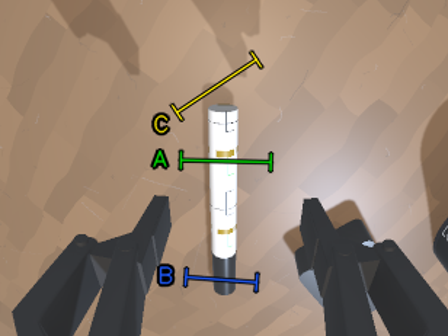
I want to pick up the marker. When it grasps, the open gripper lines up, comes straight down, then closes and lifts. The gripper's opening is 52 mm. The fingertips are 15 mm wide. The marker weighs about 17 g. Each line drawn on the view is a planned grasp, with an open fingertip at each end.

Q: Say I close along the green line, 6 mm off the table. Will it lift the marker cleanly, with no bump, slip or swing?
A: Yes
